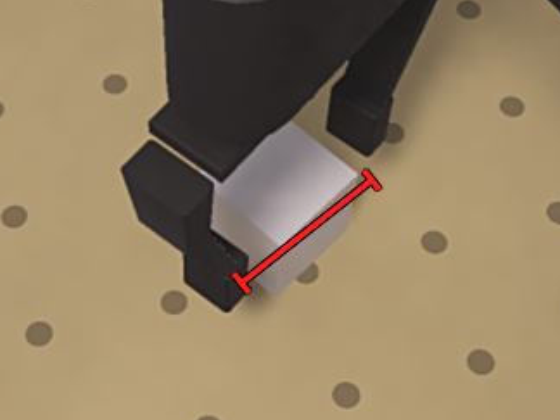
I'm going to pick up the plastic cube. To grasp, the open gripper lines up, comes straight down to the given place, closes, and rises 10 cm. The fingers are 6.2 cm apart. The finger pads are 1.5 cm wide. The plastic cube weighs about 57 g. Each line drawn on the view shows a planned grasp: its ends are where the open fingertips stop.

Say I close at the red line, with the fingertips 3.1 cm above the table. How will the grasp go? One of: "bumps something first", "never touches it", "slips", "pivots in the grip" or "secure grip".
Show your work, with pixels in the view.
Open fingertips: [241, 283] and [371, 180]
Way in: clear.
The fingers overlap it by 0.9 cm from their tips.
Width at the pads: 3.9 cm
Once gripped, the pads press on it head-on.
Weight: about 57 g
Center of mass: [274, 203], 1.8 cm horizontally from the middle of where it's gripped
The pads can hold that.
Answer: secure grip
